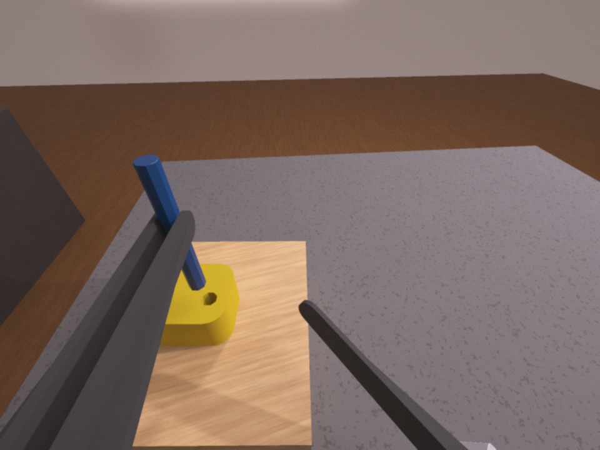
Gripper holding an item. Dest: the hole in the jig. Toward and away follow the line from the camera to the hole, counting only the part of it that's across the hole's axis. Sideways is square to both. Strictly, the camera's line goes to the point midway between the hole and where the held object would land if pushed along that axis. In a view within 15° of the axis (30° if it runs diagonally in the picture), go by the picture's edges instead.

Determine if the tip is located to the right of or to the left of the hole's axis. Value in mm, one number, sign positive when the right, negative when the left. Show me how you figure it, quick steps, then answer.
Tip at (197, 284), hole at (209, 298)
Gap along the axis ≈ 21.5 mm
Pushed straight in, it lands at (206, 305)
Its miss has a component of 4.8 px to the left
Scale that way ≈ 1.79 px/mm
Offset = 4.8 / 1.79 = 2.7 mm
So: -2.7
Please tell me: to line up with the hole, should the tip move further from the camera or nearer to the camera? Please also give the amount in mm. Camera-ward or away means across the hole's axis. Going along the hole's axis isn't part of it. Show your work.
Tip at (197, 284), hole at (209, 298)
Gap along the axis ≈ 21.5 mm
Pushed straight in, it lands at (206, 305)
Its miss has a component of 5.5 px nearer to the camera
Scale that way ≈ 1.32 px/mm
Offset = 5.5 / 1.32 = 4.2 mm
So: Further, 4.2 mm
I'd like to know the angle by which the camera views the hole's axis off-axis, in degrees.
38°
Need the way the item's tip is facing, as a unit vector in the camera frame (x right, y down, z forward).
[0.00, 0.75, 0.66]
